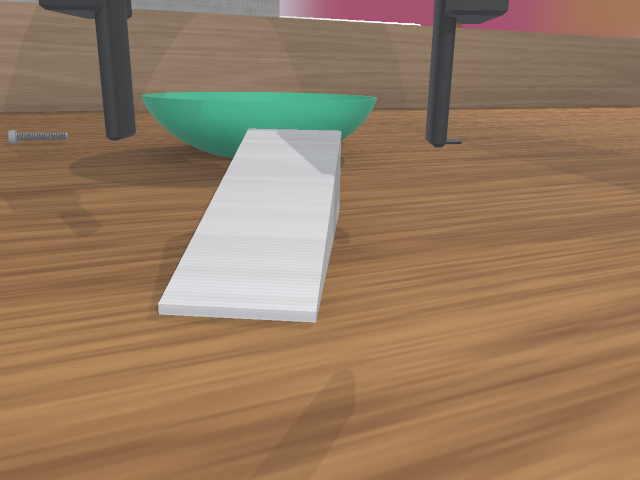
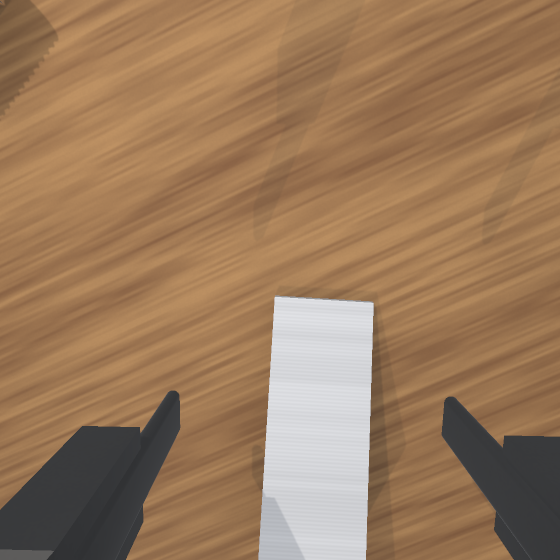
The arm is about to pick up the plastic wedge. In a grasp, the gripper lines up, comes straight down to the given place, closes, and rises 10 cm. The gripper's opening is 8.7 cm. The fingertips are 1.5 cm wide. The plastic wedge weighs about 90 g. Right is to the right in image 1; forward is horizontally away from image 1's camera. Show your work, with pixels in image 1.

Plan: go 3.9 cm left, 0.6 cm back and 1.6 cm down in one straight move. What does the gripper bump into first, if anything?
Path of the gripper's tip: (276, 141) to (139, 199)
Height above the table: 4.2 cm to 2.6 cm
Nothing is in the way.
Answer: Nothing
